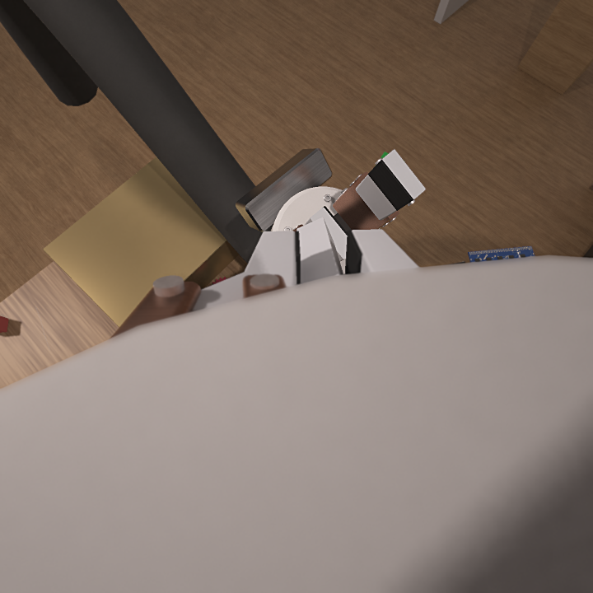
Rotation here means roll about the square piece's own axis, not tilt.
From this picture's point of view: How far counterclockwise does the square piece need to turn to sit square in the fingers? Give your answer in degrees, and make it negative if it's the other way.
-24

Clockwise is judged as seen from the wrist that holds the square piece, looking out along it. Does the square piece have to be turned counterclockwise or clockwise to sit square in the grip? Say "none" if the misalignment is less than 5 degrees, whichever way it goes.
Clockwise

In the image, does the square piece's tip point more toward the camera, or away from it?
Away
